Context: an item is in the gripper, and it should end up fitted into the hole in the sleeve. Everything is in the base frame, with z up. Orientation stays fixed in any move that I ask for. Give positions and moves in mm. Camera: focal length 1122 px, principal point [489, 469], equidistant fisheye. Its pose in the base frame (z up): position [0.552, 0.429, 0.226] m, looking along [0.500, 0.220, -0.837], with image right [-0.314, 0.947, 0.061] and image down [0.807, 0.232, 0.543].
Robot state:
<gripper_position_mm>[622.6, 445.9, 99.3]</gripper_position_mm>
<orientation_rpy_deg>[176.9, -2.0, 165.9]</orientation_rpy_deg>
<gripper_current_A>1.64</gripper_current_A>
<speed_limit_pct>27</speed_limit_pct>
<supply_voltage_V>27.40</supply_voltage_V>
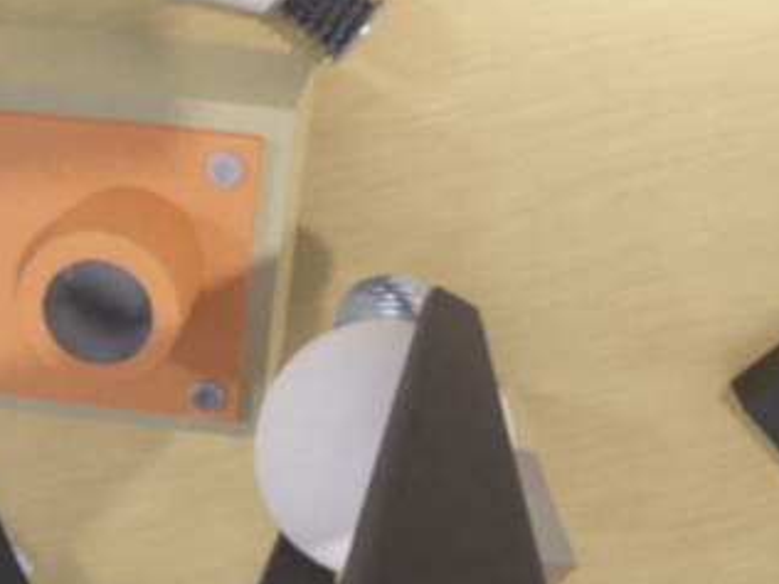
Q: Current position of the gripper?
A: [622.6, 445.9, 99.3]
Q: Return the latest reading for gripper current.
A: 1.64 A
